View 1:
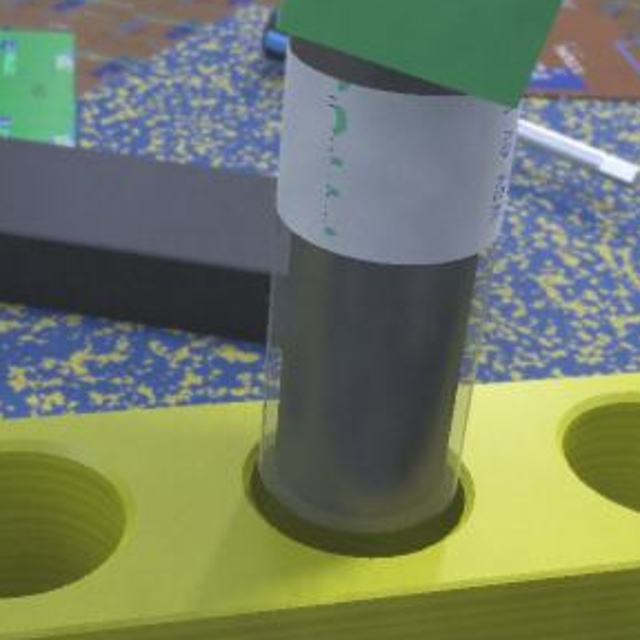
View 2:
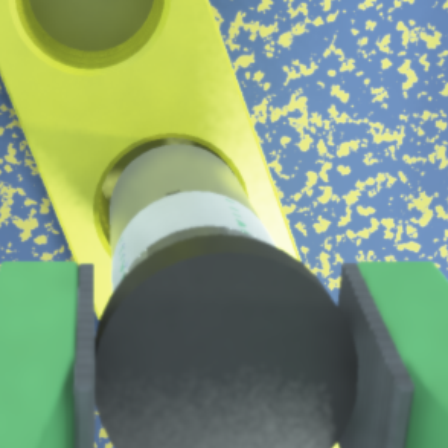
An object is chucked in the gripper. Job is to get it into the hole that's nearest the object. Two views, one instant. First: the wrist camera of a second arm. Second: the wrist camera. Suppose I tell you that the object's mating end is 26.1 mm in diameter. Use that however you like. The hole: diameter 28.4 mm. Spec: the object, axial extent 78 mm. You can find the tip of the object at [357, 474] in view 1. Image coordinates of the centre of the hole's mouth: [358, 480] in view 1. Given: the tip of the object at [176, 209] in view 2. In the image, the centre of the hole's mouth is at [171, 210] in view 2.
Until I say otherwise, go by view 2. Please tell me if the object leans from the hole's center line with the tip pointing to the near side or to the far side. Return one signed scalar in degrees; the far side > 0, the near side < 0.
0
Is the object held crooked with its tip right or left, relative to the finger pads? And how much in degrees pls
0 deg
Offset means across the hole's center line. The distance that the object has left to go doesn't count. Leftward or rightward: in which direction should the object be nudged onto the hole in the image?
Leftward
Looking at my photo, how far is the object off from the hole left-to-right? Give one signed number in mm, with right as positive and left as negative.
+1 mm
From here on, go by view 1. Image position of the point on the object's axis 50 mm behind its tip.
[400, 117]
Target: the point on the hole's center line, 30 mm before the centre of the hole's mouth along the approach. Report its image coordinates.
[383, 280]
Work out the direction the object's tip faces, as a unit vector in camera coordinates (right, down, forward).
[-0.09, 0.84, 0.54]
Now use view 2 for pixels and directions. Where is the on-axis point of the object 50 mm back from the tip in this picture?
[202, 297]
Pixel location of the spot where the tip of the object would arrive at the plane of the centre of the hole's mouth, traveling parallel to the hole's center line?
[176, 208]
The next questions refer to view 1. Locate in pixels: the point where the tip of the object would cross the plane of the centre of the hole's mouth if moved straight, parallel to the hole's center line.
[357, 475]
